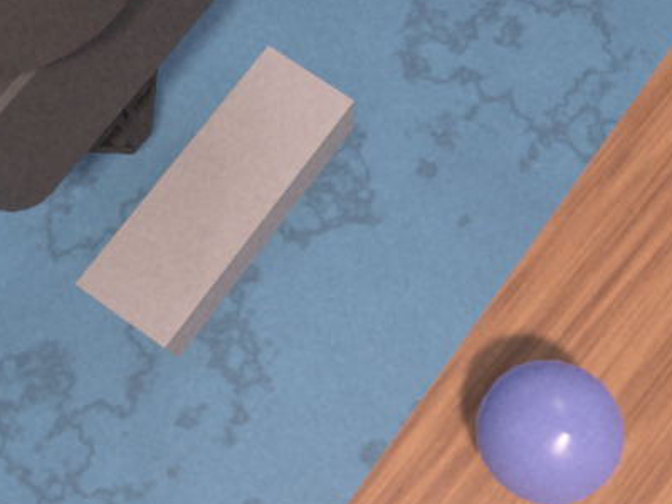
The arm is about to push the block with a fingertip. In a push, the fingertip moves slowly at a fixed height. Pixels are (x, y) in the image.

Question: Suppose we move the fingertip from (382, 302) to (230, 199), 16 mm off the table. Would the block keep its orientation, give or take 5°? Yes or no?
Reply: Yes

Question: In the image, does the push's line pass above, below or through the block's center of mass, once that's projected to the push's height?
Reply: Through it

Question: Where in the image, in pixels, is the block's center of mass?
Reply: (224, 200)
